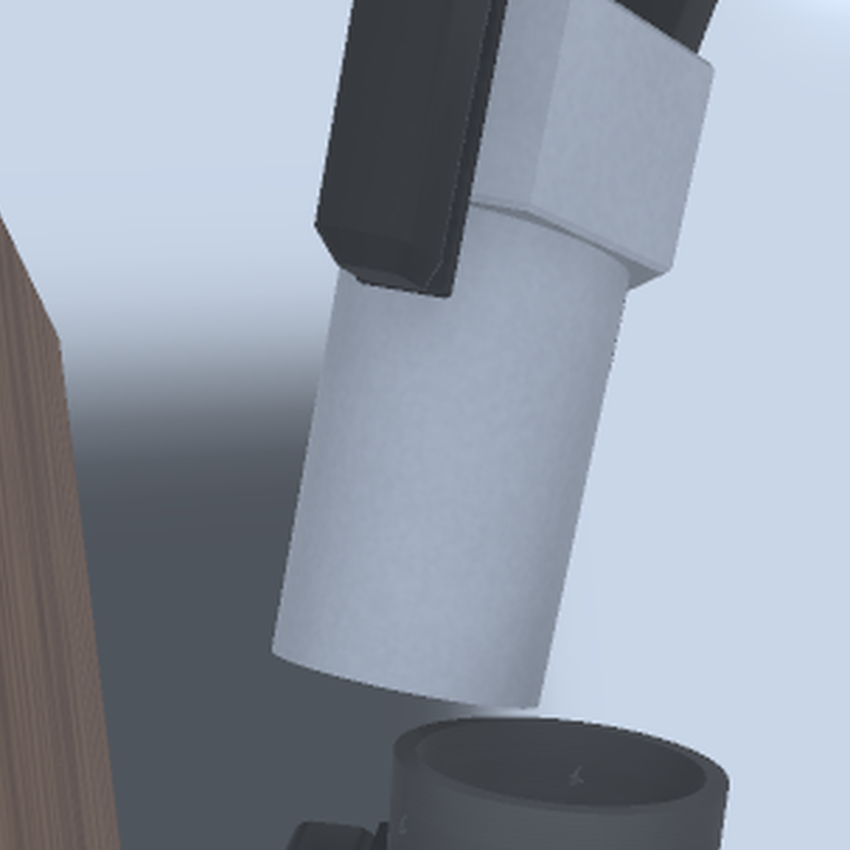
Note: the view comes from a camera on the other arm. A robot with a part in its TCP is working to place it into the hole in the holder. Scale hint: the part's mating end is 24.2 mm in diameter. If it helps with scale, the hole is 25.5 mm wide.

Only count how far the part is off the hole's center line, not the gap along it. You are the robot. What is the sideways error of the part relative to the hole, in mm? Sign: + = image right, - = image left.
-14 mm

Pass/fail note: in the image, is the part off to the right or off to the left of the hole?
Off to the left

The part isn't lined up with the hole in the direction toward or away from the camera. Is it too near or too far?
Too far

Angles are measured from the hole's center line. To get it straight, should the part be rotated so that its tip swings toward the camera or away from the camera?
Away from the camera

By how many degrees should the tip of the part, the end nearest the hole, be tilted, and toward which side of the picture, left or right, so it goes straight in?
7° to the right
